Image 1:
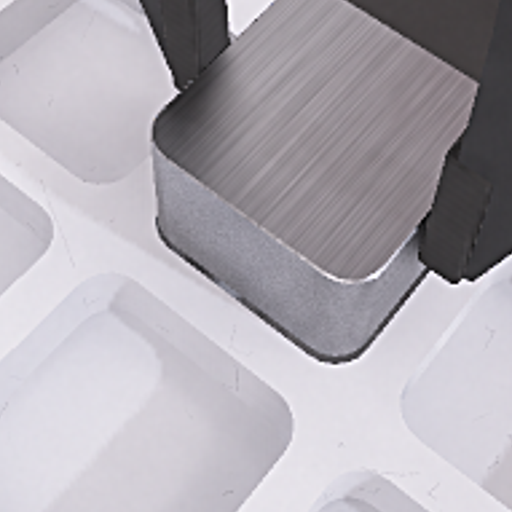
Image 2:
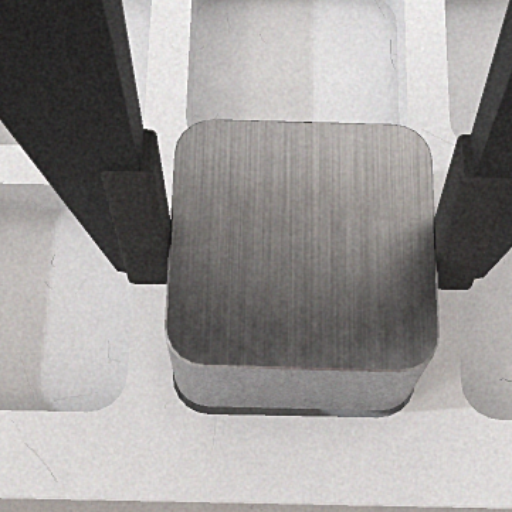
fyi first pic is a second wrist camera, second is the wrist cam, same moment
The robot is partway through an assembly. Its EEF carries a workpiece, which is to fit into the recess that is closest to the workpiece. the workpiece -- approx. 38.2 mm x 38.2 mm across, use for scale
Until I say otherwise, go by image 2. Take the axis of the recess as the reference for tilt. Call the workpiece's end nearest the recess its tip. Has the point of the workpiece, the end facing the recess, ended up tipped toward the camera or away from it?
Toward the camera
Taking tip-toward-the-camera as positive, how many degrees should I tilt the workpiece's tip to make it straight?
-2.4 degrees
